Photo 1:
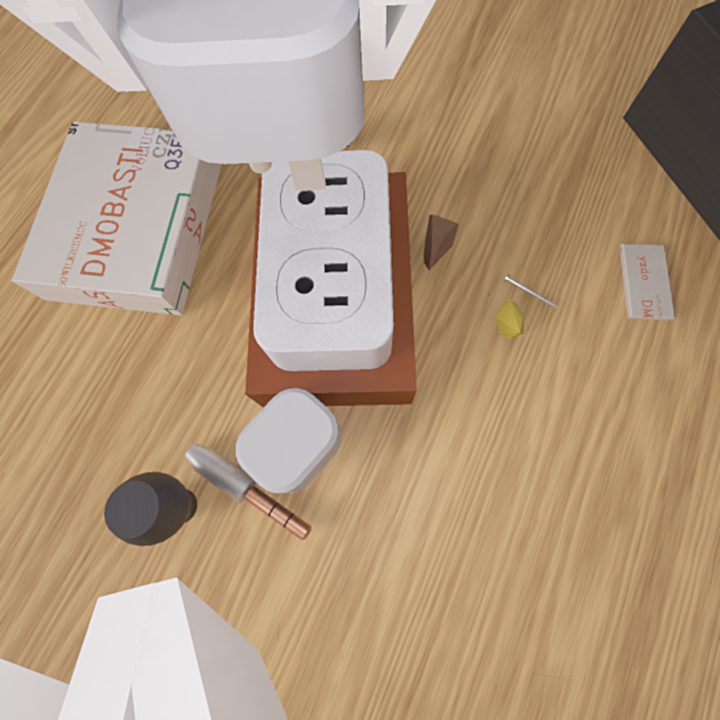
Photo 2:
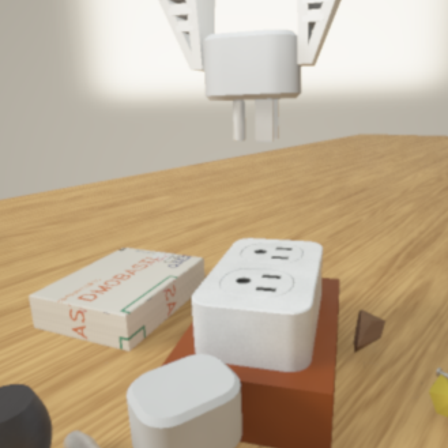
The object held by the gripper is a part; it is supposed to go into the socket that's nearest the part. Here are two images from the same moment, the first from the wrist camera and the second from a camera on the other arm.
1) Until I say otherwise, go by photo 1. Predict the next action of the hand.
It's lined up and straight, so guide it straight in.
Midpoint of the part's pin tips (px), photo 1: (288, 164)
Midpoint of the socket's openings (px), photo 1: (321, 284)
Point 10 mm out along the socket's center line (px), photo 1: (317, 271)
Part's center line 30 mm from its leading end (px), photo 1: (250, 28)
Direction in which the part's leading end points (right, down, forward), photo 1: [0.04, 0.28, 0.96]
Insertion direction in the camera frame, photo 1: [0.04, 0.28, 0.96]
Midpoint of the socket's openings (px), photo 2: (256, 281)
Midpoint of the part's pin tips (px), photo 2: (254, 140)
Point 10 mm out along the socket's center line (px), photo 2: (256, 259)
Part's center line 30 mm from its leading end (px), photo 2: (252, 58)
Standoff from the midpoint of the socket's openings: 0.0591 m
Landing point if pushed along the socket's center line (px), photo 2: (257, 281)
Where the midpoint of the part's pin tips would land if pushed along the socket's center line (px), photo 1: (322, 284)
